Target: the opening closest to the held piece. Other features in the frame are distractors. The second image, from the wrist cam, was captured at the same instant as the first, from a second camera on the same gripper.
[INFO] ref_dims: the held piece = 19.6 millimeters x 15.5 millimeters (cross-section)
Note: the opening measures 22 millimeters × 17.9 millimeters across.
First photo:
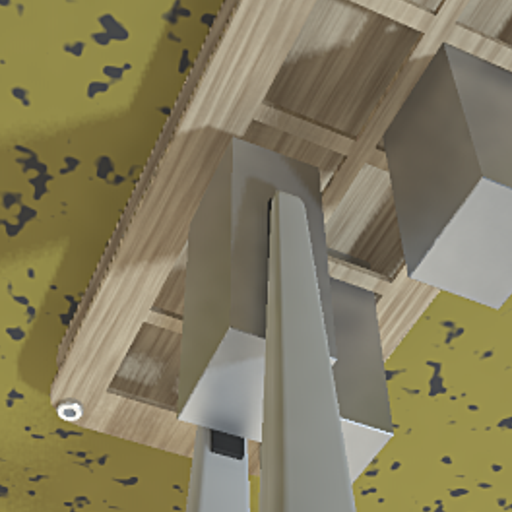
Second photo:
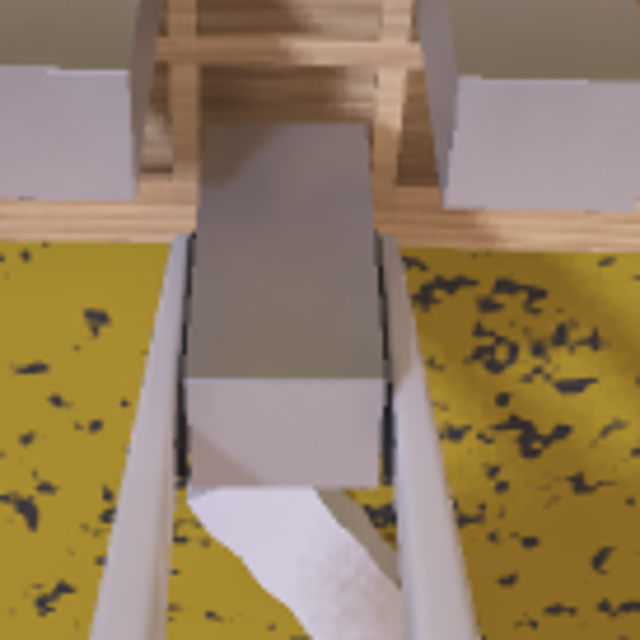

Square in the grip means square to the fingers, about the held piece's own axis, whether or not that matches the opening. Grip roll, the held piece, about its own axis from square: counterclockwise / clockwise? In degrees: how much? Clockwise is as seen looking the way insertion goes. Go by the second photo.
0.0 degrees
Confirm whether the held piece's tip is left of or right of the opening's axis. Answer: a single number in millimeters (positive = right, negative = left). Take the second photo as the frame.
-0.1
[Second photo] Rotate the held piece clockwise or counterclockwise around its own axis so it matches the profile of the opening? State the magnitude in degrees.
1.4 degrees clockwise
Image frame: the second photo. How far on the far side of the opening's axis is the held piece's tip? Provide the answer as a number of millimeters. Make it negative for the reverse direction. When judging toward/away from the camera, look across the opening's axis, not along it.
+3.9
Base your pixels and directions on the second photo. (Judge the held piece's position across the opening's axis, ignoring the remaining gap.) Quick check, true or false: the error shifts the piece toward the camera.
False
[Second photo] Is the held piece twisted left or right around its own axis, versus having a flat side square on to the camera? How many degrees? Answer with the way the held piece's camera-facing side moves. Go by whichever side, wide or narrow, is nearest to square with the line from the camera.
0.1 degrees left
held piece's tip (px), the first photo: (252, 196)
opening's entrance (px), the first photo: (272, 186)
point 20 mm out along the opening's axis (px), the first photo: (275, 260)
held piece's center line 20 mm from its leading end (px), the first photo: (253, 273)
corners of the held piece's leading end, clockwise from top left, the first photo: (232, 136), (319, 167), (270, 251), (189, 224)
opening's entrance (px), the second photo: (286, 125)
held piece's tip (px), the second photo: (285, 175)
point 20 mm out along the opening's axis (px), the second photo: (286, 224)
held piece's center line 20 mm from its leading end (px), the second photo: (285, 279)
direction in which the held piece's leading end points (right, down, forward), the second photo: [0.00, -0.65, 0.76]
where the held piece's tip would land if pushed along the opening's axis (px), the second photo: (285, 151)
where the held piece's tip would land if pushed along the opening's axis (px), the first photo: (252, 178)
